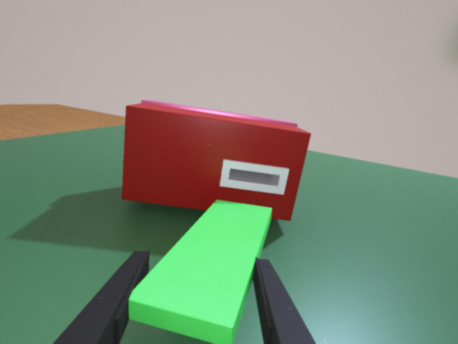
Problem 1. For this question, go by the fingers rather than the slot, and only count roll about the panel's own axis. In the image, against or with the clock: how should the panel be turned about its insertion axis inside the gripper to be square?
with the clock
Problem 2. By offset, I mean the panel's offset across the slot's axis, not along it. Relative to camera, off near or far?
Far
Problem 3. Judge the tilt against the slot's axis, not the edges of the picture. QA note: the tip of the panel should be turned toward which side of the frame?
Left
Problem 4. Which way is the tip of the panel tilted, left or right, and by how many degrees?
Right, 16 degrees
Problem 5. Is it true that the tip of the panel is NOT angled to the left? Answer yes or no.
yes
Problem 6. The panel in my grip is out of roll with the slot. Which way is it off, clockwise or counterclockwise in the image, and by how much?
Counterclockwise, by 6°.
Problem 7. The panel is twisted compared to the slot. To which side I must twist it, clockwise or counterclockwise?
Clockwise
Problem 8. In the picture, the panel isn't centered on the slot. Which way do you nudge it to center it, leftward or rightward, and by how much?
Rightward, 10.1 mm
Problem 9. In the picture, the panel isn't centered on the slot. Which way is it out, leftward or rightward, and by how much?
Leftward, 10.1 mm
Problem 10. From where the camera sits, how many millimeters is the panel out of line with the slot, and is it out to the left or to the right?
10.1 mm, to the left
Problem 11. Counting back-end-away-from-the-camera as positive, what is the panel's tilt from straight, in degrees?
-7 degrees
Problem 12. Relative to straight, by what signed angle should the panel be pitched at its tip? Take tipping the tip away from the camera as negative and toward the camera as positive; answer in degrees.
+7°
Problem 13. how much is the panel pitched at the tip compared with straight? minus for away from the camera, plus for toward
-7°
